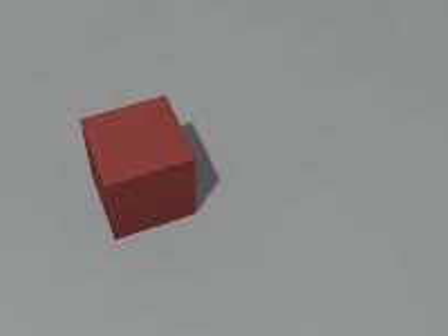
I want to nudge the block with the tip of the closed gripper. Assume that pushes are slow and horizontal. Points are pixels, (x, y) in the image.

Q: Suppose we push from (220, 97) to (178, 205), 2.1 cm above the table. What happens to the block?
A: It slides, and turns clockwise by about 30° (seen from above).
